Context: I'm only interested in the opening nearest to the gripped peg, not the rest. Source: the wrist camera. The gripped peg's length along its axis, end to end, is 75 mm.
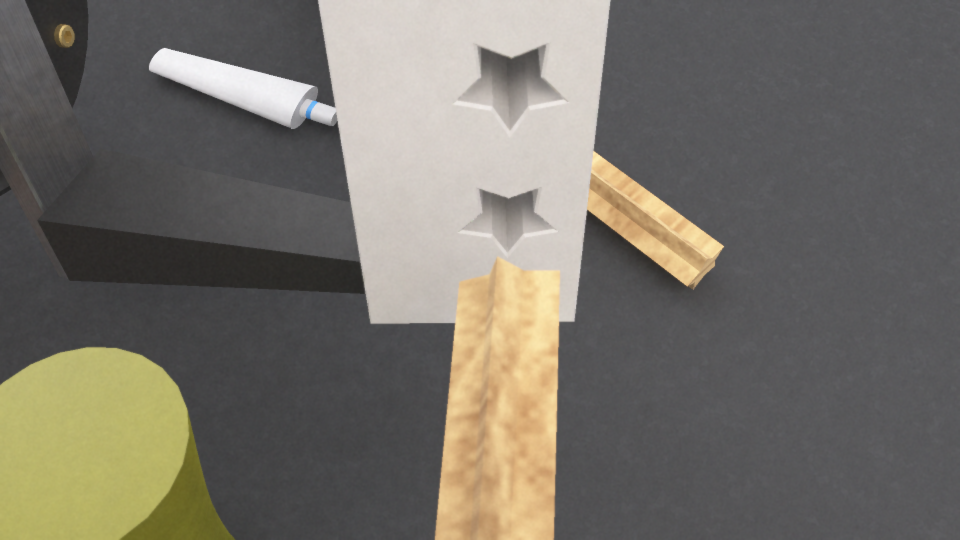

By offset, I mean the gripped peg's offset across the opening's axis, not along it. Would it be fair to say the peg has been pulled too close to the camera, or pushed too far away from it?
pulled
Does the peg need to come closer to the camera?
No.
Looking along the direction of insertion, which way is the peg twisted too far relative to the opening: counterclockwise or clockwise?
clockwise
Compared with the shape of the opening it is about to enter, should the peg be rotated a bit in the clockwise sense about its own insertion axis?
No
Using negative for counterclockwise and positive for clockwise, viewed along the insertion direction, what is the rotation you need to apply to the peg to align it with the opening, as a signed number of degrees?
-18°
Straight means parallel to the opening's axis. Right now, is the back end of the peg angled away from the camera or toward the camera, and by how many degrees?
Away from the camera, 12 degrees
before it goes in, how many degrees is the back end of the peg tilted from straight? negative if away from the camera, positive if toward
-12°
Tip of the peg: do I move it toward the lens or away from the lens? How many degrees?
Away from the lens, 12°
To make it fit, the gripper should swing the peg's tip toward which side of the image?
Left
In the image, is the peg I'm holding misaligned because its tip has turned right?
Yes
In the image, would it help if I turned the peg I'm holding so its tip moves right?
No
